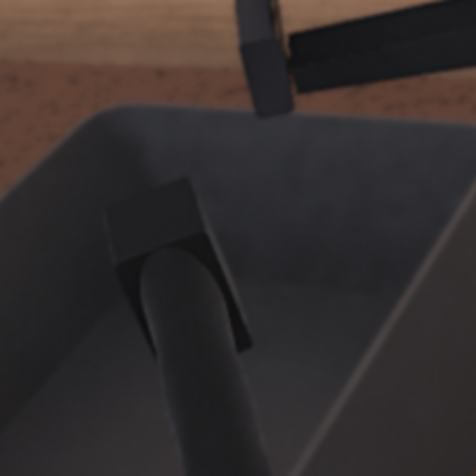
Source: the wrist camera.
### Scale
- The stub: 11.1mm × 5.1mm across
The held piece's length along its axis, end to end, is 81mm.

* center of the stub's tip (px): (267, 78)
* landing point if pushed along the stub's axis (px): (168, 121)
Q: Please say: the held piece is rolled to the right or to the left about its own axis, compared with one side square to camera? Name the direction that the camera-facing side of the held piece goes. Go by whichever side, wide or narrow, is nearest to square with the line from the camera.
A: left
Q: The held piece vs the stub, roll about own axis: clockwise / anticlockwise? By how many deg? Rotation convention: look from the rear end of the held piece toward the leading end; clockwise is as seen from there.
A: anticlockwise, 6°
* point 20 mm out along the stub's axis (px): (278, 168)
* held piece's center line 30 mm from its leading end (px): (217, 433)
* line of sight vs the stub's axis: 30°
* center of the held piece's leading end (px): (169, 247)
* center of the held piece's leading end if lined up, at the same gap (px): (281, 200)
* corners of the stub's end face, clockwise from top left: (236, 44), (277, 35), (296, 112), (256, 120)
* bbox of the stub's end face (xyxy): [236, 35, 296, 120]
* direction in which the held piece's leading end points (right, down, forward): [-0.14, -0.38, 0.91]
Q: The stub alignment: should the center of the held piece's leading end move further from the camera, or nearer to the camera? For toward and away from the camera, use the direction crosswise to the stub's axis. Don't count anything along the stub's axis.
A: nearer
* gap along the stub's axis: 0.026 m
